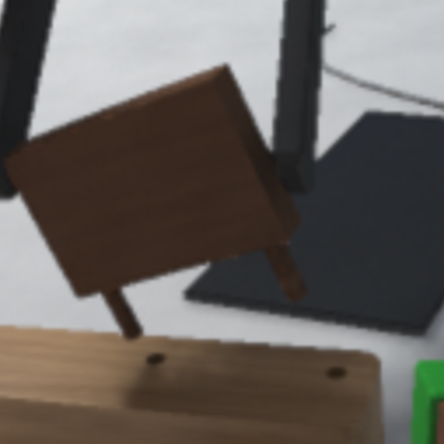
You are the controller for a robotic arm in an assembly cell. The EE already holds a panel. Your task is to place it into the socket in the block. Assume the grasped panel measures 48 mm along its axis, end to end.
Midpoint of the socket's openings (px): (243, 365)
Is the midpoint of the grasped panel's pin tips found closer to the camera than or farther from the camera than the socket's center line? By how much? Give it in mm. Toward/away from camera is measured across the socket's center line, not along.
1.0 mm farther
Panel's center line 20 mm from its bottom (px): (171, 235)
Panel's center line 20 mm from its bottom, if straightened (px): (201, 231)
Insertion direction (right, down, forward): [0.11, 0.83, 0.55]
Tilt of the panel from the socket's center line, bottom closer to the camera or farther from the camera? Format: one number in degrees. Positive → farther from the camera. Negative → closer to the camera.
-7
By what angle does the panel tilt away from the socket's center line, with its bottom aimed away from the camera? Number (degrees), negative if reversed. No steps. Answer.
-7
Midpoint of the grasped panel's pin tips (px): (213, 317)
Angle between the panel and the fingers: 54°
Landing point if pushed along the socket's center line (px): (220, 366)
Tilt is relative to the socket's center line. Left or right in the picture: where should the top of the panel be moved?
Right
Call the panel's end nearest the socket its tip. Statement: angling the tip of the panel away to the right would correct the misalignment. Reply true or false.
false
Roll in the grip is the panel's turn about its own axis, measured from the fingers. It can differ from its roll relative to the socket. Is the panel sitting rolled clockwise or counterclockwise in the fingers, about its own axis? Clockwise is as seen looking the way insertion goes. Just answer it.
Clockwise
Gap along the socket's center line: 12.2 mm
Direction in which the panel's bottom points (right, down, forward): [0.41, 0.80, 0.43]
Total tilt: 19°
